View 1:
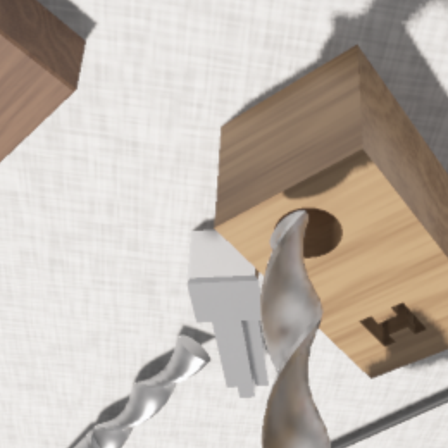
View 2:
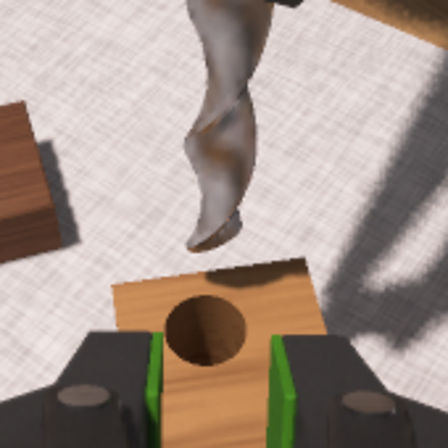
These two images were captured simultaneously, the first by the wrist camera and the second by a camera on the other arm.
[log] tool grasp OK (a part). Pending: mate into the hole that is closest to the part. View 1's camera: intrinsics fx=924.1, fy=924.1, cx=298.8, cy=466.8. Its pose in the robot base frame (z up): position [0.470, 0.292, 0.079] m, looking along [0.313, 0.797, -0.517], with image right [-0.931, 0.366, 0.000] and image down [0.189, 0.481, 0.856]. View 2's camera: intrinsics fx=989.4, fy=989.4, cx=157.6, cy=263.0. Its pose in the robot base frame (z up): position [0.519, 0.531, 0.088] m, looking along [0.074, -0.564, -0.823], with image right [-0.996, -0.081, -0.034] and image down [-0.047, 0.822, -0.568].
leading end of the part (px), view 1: x=288, y=230
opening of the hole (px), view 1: x=308, y=233
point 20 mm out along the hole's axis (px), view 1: x=308, y=300
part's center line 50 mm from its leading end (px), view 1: x=295, y=431
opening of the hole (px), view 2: x=205, y=329
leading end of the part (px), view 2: x=214, y=235
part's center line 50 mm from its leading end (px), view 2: x=227, y=36
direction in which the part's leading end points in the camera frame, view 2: [0.01, 0.56, 0.83]
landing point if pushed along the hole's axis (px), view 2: x=213, y=271
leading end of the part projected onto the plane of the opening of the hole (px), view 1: x=289, y=189
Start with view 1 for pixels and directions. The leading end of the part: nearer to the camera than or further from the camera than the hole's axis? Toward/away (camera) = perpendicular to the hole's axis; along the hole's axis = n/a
nearer
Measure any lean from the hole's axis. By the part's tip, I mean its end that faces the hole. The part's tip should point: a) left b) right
b
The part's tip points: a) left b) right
a
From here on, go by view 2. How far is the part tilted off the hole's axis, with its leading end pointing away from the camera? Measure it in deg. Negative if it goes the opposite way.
1
